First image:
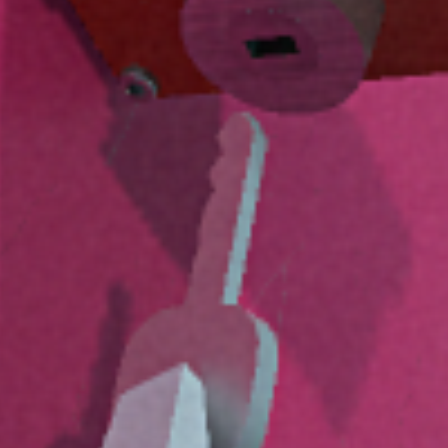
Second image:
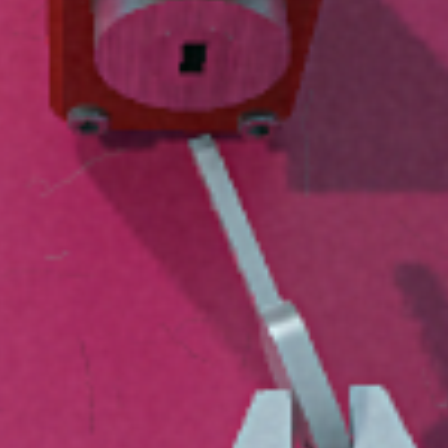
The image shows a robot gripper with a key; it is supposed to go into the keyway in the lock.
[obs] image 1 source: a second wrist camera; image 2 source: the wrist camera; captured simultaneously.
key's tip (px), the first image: (244, 116)
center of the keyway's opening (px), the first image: (271, 46)
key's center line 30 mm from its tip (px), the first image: (199, 348)
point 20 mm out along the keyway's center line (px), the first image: (224, 163)
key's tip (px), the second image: (199, 141)
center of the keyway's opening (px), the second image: (193, 57)
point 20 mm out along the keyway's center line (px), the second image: (201, 197)
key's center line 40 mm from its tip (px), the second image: (320, 432)
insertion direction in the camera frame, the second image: [-0.11, -0.92, 0.38]
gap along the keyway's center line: 12.2 mm
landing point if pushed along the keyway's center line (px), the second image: (193, 57)
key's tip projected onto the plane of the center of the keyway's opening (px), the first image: (272, 47)
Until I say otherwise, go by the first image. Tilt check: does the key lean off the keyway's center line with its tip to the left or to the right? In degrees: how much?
left, 10°
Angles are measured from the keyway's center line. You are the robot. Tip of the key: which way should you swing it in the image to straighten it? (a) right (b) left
a
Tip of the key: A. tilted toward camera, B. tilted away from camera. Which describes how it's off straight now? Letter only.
A
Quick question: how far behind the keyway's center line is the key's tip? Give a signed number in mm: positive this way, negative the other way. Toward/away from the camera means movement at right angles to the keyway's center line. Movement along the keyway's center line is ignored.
0.0
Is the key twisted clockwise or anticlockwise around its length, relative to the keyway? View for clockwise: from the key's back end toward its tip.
anticlockwise
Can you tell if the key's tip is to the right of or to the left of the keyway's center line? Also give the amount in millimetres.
right, 0.1 mm
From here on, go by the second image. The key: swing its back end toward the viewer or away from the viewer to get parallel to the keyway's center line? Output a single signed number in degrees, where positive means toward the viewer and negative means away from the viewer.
3
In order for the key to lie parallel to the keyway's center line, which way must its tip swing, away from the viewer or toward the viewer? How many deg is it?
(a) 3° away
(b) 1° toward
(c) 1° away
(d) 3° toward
a
